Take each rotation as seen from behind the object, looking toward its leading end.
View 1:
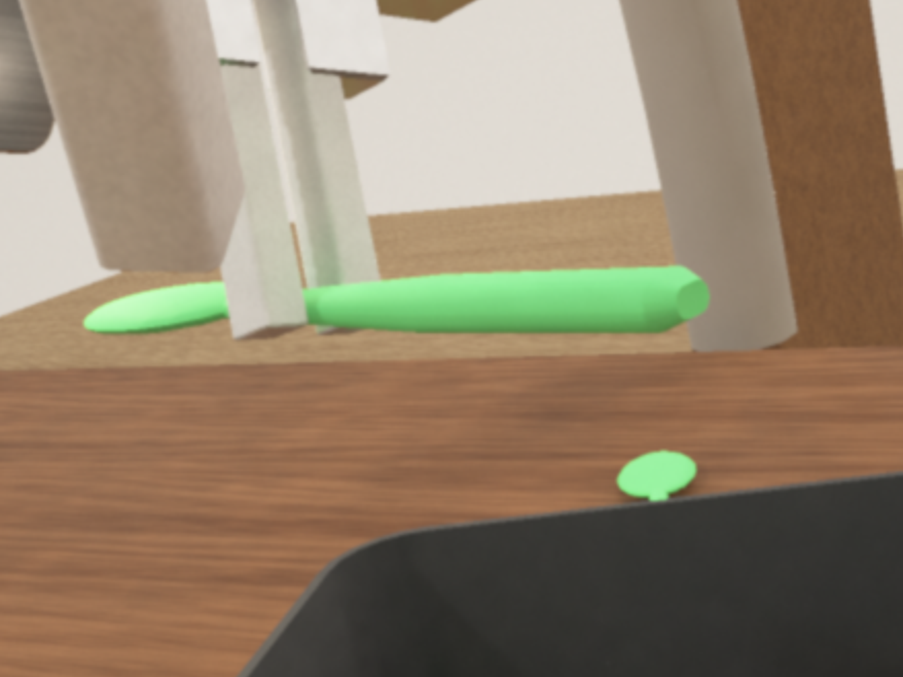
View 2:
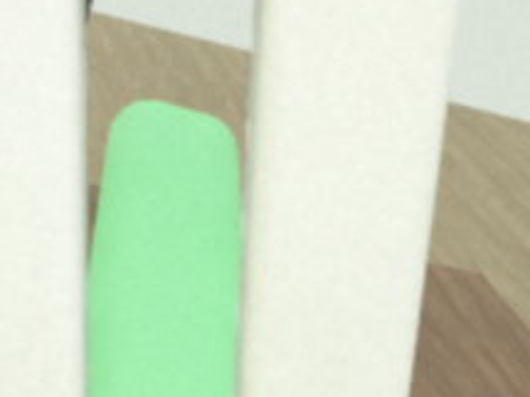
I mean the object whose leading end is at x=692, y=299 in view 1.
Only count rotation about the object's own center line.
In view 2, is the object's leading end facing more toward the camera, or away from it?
Away

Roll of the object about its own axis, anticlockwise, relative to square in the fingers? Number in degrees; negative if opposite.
-15
